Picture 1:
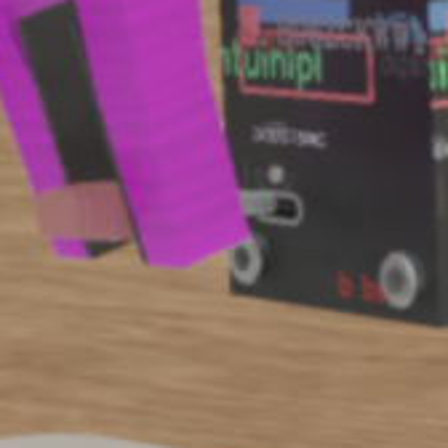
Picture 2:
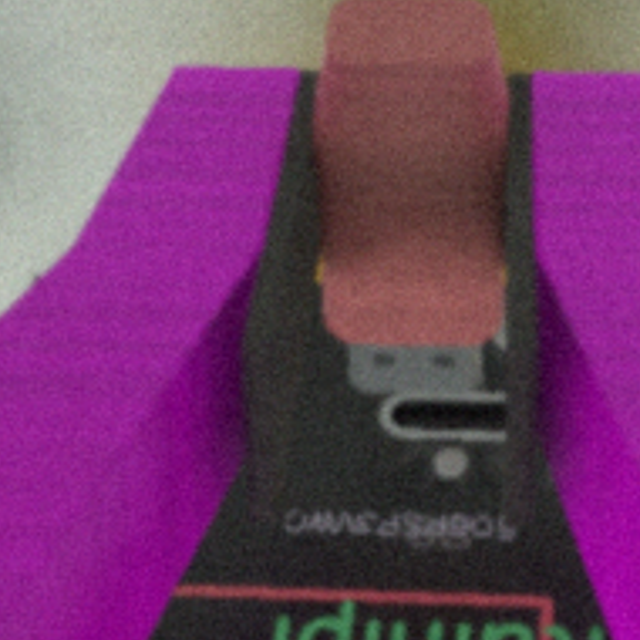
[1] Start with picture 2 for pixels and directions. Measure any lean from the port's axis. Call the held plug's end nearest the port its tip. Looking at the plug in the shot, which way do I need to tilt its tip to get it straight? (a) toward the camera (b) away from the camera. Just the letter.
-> a
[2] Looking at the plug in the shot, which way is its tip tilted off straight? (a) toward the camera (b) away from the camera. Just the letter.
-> b
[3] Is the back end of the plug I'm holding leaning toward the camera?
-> Yes.
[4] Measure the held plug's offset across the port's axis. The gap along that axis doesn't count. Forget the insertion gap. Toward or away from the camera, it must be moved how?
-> Away from the camera
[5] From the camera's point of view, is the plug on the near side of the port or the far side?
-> The near side.
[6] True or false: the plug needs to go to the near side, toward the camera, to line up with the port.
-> False
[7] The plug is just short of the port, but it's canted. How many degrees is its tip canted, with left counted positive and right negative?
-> +2°
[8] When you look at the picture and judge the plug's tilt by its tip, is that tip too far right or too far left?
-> The tip is too far left.
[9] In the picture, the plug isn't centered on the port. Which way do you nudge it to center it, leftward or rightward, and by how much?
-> Rightward, 2.4 mm
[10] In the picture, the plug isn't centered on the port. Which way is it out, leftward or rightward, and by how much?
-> Leftward, 2.4 mm
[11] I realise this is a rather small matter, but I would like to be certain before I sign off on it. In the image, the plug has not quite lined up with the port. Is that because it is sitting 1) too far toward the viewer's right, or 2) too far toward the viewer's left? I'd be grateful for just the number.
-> 2
